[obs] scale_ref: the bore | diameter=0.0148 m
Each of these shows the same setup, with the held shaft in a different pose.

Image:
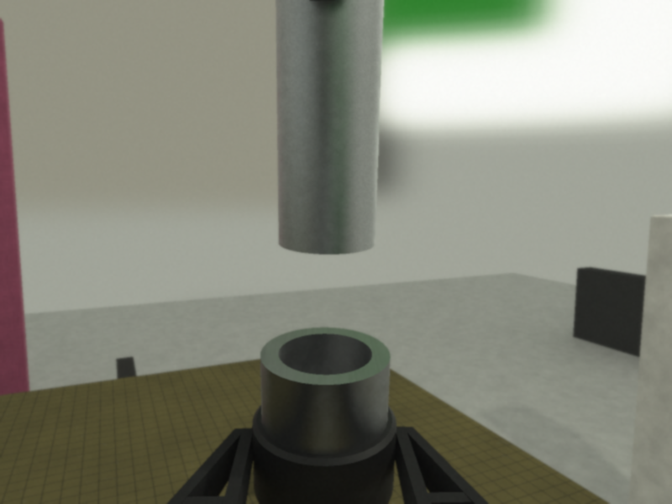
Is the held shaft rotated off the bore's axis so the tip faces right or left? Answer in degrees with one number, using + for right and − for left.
0
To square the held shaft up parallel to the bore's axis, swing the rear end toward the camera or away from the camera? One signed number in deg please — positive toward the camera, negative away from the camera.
0
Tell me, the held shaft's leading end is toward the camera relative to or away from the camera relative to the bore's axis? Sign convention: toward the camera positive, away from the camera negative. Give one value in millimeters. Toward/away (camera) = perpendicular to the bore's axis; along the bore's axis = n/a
0
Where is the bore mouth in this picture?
[325, 352]

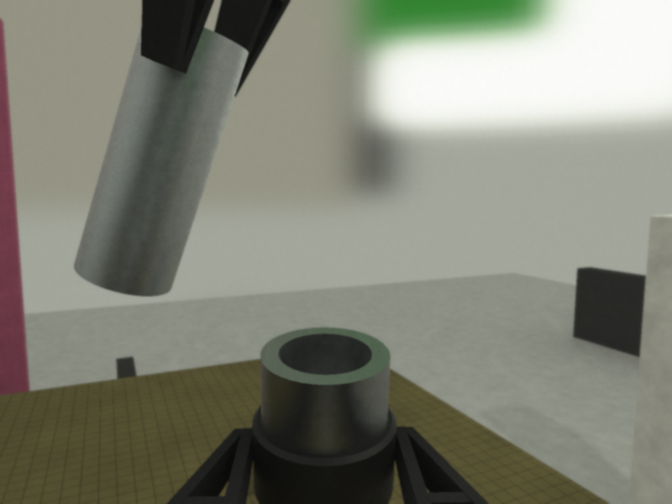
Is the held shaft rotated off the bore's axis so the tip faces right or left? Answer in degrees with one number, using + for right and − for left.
-20
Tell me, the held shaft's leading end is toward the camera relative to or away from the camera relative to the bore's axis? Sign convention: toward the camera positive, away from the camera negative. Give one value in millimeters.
-8
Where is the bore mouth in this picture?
[325, 352]

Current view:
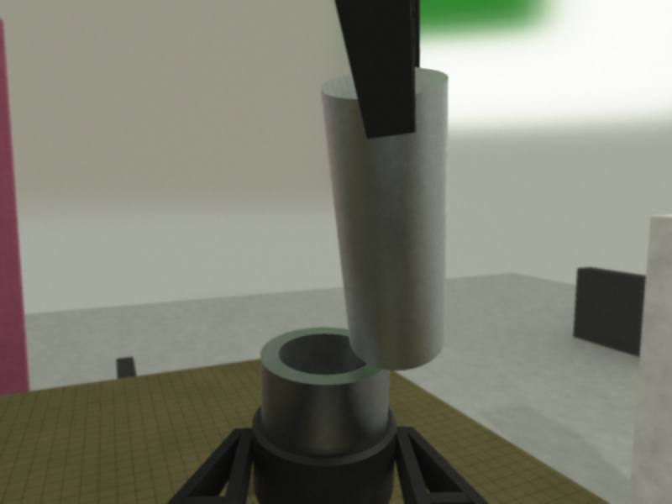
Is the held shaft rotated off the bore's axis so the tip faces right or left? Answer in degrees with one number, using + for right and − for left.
+6
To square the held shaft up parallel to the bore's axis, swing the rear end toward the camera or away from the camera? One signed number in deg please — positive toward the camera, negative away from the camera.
-18
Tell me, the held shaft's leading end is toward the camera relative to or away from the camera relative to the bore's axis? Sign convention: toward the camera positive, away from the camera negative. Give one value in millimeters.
+1
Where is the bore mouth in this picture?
[325, 352]
